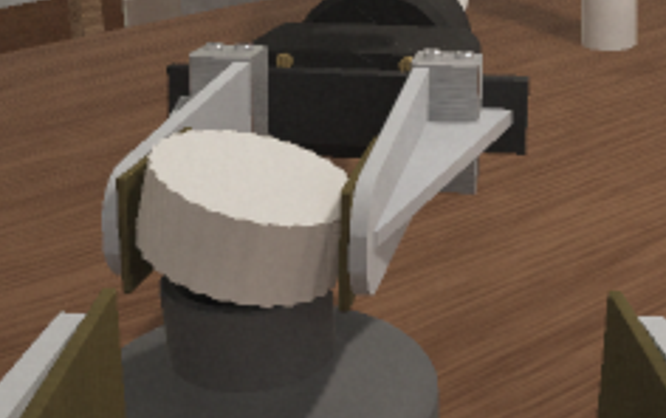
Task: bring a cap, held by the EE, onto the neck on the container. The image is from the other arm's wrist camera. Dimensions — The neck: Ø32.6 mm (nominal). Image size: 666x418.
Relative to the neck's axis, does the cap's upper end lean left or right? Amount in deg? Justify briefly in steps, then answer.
Bottom at (238, 250)
10 mm back along its center line: (248, 202)
If it were straight, that would be at (232, 200)
The difference has a component of 15.8 px right
At about 5.53 px/mm, that's 15.8 / 5.53 = 2.9 mm
Its upper end leans asin(2.9 / 10) = 17° that way, so its bottom points left
Final answer: 17 degrees right

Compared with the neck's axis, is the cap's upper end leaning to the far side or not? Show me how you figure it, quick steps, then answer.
If it were straight, the cap would be seen about 66° from end-on
It's seen about 62° from end-on
Its upper end leans 66 - 62 = 4° to the near side, so its bottom points to the far side
Final answer: no

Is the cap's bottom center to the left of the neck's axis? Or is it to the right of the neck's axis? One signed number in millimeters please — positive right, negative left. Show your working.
Bottom at (238, 250), neck at (243, 273)
Gap along the axis ≈ 5.8 mm
Pushed straight on, it lands at (241, 278)
Its miss has a component of 2.9 px left
Scale that way ≈ 5.33 px/mm
Offset = 2.9 / 5.33 = 0.5 mm
Final answer: -0.5
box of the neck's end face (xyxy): [161, 239, 326, 312]
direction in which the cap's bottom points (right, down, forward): [-0.24, 0.91, 0.35]
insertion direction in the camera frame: [0.06, 0.94, 0.33]
